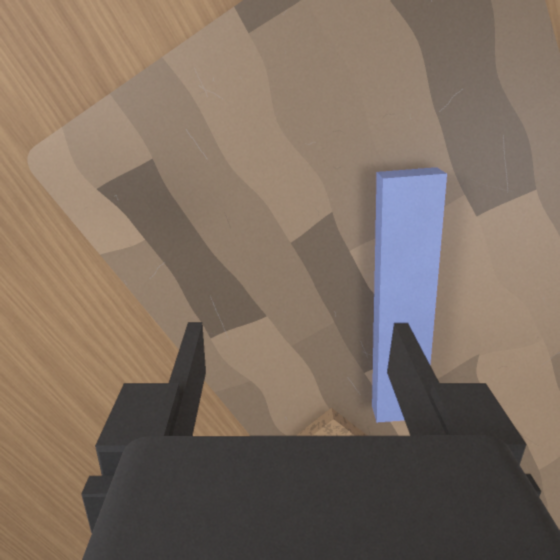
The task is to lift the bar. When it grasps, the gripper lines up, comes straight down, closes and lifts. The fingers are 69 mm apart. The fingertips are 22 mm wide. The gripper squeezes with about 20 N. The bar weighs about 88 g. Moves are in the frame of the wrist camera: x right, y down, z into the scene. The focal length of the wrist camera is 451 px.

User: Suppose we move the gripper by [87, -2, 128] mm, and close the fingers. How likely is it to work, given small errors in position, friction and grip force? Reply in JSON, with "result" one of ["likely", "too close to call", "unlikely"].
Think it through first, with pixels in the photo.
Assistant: Open fingertips: [369, 315] and [474, 315]
Their height above the table: 5 mm
Way in: clear.
The fingers overlap it by 12 mm from their tips.
Width at the pads: 34 mm
Once gripped, the pads press on it head-on.
Weight: about 88 g
Center of mass: [403, 308], 7 mm horizontally from the middle of where it's gripped
The pads can hold that.
Answer: {"result": "likely"}

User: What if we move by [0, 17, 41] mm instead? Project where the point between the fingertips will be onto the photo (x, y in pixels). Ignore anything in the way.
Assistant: [294, 369]

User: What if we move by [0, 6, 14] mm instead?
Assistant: [296, 356]
